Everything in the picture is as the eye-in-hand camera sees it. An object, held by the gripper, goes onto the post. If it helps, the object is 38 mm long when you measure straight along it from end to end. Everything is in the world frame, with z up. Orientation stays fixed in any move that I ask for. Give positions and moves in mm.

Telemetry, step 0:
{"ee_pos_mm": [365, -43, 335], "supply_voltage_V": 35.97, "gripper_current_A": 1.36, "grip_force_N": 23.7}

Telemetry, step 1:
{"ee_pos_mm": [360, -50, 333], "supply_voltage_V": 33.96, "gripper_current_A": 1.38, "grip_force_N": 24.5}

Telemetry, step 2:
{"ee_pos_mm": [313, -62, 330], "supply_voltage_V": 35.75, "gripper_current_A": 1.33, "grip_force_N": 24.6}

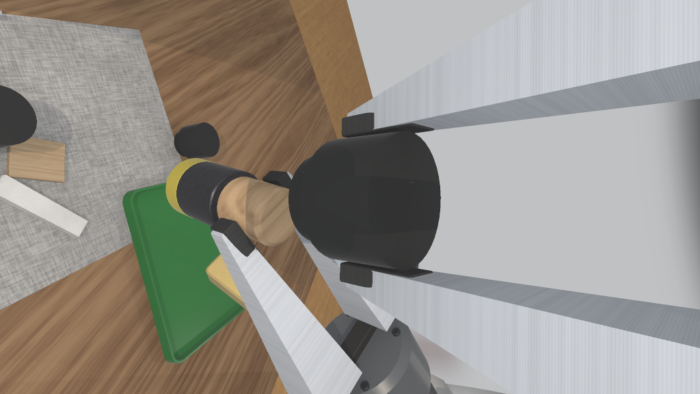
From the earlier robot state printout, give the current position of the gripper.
[313, -62, 330]
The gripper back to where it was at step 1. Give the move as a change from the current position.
[47, 12, 3]
